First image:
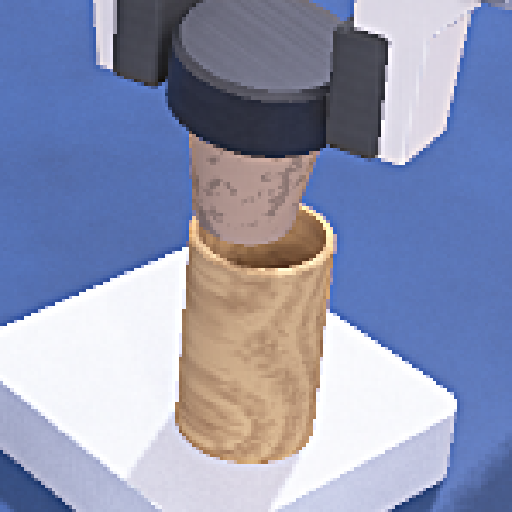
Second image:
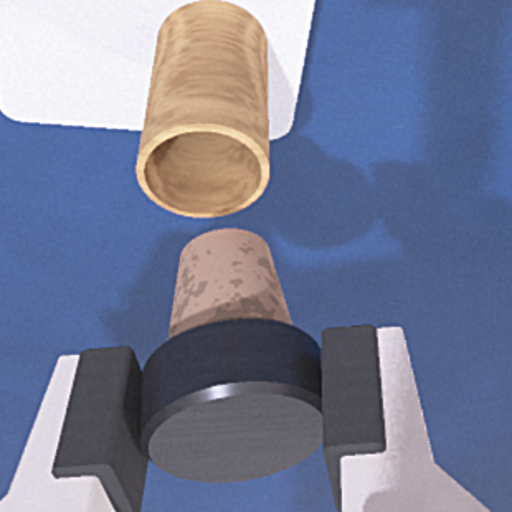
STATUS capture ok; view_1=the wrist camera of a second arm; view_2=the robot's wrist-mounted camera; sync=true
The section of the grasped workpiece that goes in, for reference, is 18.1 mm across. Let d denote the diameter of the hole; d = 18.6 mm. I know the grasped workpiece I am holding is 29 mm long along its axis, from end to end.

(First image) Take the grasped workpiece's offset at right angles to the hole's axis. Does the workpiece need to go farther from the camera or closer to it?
Farther from the camera, by 9.4 mm.

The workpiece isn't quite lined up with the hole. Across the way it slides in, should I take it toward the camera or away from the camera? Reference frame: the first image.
away

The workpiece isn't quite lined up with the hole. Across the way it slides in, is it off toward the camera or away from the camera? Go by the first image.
toward

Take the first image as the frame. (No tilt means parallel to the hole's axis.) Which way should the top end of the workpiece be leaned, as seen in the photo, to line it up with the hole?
Left

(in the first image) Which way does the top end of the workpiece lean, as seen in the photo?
Right

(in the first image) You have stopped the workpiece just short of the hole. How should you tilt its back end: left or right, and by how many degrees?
Left, 2.5°

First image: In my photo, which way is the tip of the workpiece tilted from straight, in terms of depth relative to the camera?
Away from the camera

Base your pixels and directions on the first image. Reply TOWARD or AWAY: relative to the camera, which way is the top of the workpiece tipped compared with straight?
TOWARD

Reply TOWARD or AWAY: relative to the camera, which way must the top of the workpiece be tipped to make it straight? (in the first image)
AWAY

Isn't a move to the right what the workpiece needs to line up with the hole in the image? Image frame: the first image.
Yes

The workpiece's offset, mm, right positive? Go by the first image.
-2.8 mm
